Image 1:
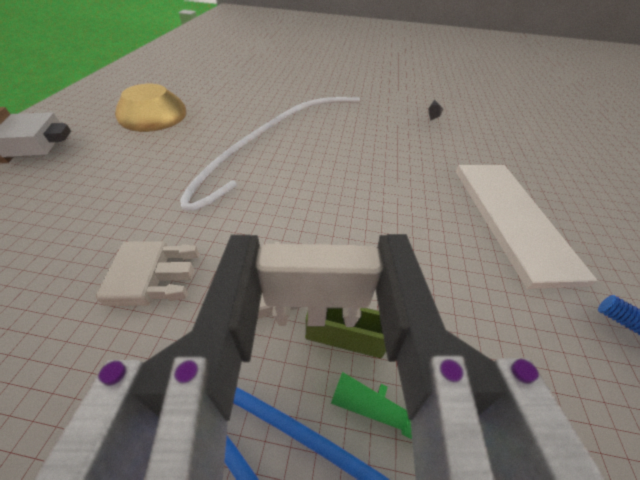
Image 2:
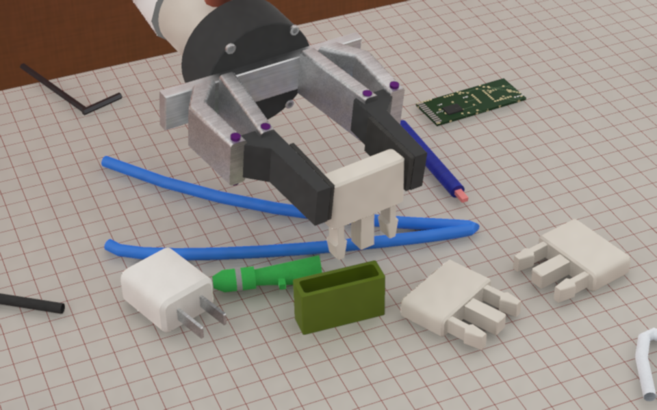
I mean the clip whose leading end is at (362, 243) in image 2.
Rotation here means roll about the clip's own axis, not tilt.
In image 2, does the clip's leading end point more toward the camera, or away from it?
Away
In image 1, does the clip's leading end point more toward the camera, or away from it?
Away
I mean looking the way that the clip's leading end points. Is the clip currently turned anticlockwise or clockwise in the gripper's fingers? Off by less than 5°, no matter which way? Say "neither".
neither
